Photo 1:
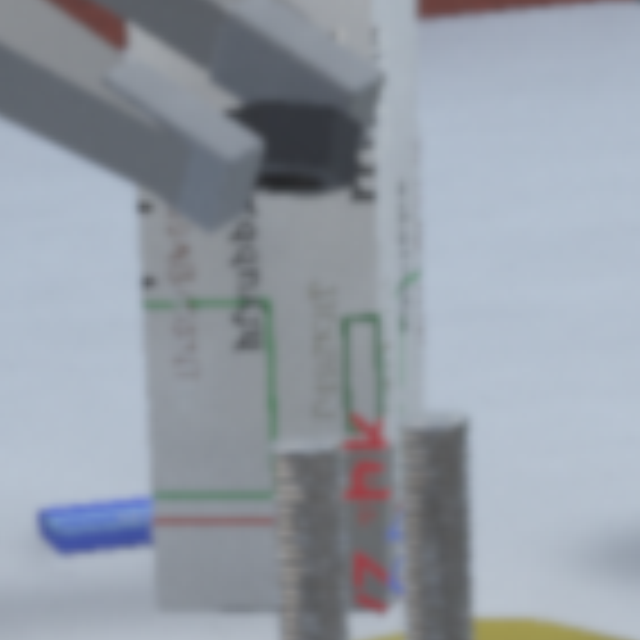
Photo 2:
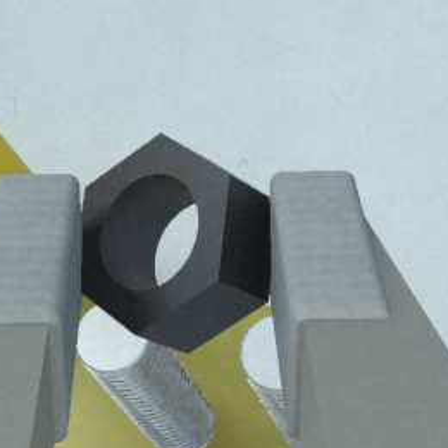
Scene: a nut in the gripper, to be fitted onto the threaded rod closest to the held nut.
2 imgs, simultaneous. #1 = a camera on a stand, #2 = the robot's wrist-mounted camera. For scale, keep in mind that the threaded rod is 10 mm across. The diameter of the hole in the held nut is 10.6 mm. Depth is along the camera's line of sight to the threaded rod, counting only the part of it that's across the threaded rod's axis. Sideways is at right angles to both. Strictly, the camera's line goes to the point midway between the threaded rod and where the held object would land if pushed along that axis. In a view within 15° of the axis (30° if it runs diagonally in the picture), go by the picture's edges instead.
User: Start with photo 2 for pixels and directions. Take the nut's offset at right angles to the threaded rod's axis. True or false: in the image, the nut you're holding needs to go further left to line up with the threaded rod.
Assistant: False
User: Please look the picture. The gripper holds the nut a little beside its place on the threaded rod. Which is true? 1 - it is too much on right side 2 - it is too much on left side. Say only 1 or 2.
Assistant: 2
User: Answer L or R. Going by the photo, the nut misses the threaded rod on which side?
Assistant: L
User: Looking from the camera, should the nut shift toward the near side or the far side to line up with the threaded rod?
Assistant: Far side
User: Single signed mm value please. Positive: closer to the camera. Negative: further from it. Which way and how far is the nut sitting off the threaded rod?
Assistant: 3
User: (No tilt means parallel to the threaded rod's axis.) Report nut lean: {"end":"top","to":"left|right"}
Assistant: {"end":"top","to":"left"}
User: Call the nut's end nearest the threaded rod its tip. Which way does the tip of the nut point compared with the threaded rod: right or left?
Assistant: Right
